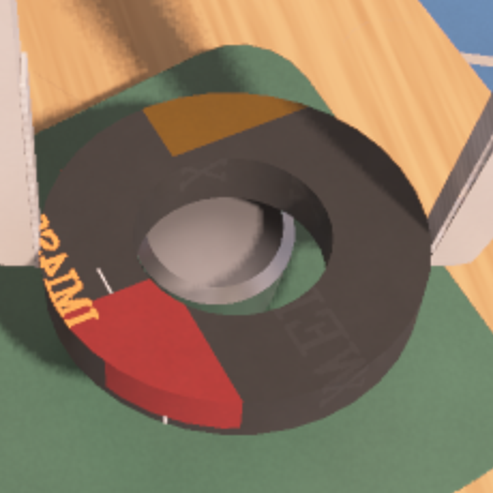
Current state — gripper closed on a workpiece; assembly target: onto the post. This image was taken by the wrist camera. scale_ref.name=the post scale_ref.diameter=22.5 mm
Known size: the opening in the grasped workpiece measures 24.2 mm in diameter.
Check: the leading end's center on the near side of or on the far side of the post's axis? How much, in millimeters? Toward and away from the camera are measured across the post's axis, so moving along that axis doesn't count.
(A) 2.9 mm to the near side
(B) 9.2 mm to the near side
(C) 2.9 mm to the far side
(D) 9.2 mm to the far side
B

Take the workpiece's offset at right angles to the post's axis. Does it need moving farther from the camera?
Yes.

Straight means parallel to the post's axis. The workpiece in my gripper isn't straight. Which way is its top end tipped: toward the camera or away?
Away from the camera.

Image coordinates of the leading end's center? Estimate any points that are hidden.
[229, 270]

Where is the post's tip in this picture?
[214, 222]

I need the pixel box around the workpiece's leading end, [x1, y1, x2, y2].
[44, 133, 419, 435]

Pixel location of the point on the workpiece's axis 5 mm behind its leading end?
[231, 246]

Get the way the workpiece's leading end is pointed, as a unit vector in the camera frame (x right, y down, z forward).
[0.05, 0.58, 0.81]

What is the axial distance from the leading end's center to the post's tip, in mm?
6.9 mm

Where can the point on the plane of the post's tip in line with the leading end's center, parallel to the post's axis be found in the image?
[223, 290]

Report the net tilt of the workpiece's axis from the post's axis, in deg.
14°
